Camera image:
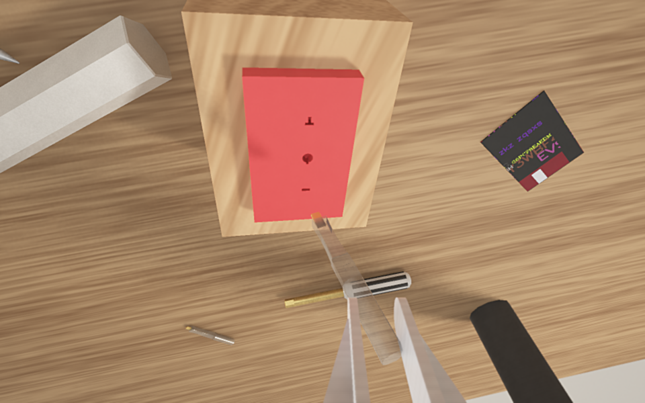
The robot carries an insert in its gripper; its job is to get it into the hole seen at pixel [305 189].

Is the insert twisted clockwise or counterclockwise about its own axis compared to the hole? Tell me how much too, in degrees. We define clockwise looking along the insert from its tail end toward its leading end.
Can't tell exactly from this view: somewhere between 30.0° clockwise and 11.0° counterclockwise. A closer look or another angle would help.
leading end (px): [314, 213]
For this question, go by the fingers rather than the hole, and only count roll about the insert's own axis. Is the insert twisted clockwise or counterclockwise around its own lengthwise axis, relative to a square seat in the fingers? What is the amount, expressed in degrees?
Hard to tell from this view: probably between 22.0° clockwise and 19.0° counterclockwise. A closer look or another angle would help.
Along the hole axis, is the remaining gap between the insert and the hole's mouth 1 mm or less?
no
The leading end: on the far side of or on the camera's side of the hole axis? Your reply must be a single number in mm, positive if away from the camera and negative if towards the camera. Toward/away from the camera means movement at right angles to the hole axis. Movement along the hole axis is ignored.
-7
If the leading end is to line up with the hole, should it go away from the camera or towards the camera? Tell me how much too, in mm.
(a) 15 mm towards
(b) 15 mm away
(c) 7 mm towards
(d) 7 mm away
d
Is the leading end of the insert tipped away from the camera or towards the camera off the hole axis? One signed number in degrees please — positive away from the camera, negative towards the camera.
-2.7
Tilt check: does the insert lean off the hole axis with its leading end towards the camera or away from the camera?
towards
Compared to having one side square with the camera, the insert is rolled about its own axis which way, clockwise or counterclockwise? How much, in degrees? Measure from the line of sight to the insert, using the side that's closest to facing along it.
Unclear from this view: probably between 36.0° clockwise and 5.0° counterclockwise. I'd look again from closer, or from another side.
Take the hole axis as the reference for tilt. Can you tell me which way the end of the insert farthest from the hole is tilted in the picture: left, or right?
Right
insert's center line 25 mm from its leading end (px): [339, 258]
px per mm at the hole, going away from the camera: 1.5
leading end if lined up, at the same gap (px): [312, 225]
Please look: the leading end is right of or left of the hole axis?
right
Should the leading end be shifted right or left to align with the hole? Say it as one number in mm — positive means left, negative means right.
2
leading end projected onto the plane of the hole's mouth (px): [307, 177]
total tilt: 13.3°
